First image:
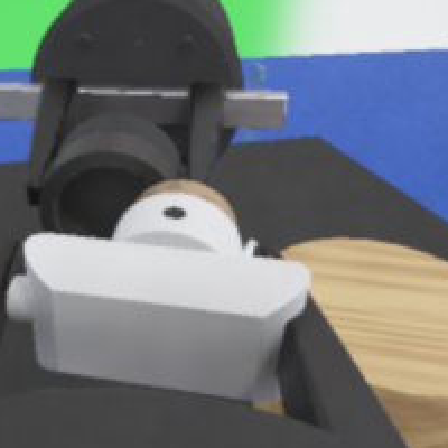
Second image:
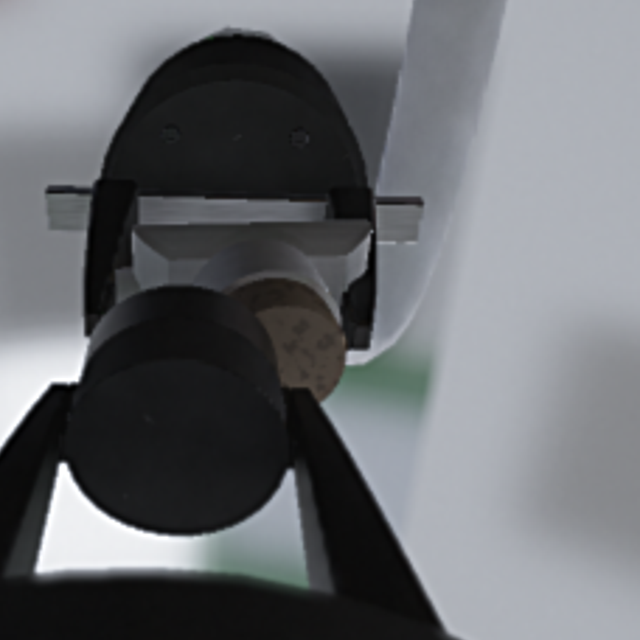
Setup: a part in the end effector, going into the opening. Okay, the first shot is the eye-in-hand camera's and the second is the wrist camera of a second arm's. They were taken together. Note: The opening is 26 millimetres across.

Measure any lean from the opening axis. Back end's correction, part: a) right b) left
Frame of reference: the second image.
a
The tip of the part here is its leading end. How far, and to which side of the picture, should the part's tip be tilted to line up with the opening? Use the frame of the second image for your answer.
6.6° to the left
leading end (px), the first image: (182, 226)
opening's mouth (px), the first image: (109, 216)
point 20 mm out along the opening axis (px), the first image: (98, 264)
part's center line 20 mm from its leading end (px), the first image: (170, 274)
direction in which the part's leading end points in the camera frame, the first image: [0.20, -0.54, 0.82]
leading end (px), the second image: (279, 366)
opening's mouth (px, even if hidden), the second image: (180, 371)
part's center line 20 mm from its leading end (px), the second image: (260, 314)
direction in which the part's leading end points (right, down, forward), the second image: [0.08, 0.52, -0.85]
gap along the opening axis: 1.8 mm
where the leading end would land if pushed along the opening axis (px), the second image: (280, 371)
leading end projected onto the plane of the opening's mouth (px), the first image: (183, 222)
